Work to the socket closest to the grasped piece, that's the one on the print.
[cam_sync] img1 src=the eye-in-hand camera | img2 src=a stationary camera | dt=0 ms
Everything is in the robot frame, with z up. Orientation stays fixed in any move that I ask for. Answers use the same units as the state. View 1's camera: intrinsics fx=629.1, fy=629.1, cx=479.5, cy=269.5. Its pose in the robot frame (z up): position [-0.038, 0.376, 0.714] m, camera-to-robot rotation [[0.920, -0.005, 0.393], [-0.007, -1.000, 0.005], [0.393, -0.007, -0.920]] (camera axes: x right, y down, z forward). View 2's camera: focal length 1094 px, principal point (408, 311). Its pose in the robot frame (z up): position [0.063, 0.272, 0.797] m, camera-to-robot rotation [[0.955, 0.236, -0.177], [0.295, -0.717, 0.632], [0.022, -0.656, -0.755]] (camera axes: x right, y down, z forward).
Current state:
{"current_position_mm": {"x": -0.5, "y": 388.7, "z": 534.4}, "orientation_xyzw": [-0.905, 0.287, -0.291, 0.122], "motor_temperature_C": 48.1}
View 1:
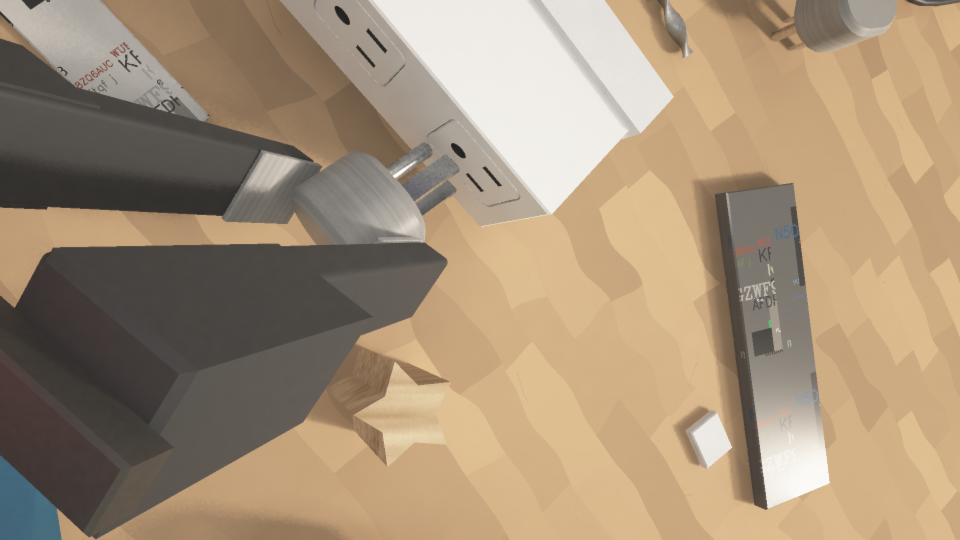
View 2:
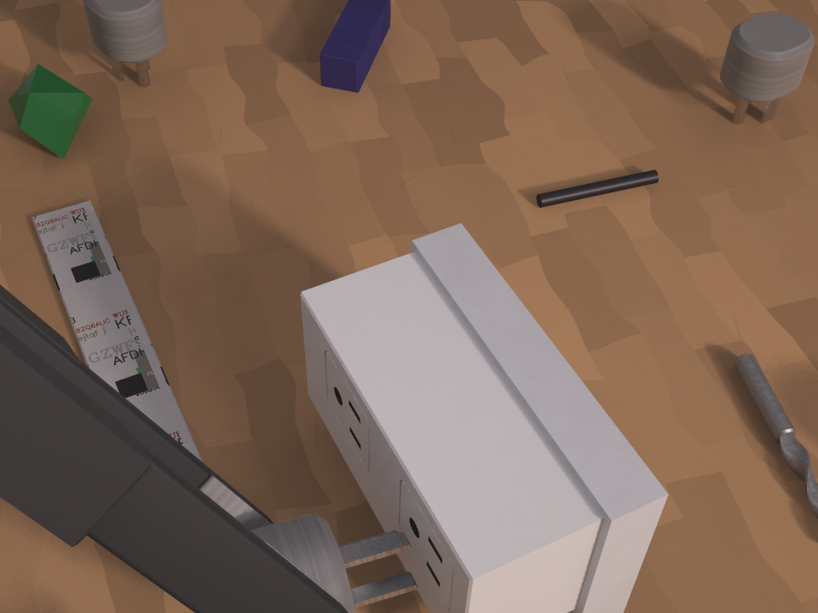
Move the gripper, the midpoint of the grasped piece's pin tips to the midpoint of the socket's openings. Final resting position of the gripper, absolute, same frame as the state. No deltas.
{"x": 5.4, "y": 386.1, "z": 544.2}
